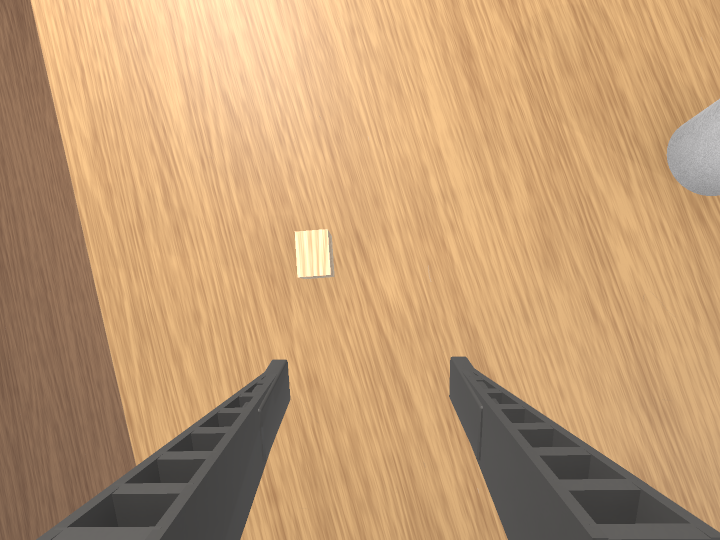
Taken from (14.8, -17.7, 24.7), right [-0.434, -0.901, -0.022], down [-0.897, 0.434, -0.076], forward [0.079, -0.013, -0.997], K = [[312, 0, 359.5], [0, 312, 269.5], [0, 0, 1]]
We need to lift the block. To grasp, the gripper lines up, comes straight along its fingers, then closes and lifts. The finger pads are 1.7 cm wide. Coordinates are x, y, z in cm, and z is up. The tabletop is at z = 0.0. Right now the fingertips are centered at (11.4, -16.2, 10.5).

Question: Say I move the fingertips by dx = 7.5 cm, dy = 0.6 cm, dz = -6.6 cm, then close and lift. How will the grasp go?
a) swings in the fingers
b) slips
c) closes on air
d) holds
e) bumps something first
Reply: c

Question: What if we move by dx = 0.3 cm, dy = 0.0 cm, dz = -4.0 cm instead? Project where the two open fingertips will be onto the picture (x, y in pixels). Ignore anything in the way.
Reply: (304, 356) and (428, 353)

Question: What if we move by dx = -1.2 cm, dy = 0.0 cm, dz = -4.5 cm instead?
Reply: (317, 377) and (438, 375)

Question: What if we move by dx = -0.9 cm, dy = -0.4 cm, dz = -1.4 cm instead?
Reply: (311, 385) and (457, 383)

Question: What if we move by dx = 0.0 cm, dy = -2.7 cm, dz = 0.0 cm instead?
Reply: (343, 353) and (503, 351)

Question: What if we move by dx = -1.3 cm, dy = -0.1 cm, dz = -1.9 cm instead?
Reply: (311, 393) and (452, 391)

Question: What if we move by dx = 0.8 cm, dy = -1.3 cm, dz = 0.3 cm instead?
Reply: (306, 353) and (469, 350)

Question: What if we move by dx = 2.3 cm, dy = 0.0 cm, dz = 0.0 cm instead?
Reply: (268, 333) and (426, 330)

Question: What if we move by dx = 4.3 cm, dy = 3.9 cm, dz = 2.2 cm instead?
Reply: (136, 336) and (319, 333)
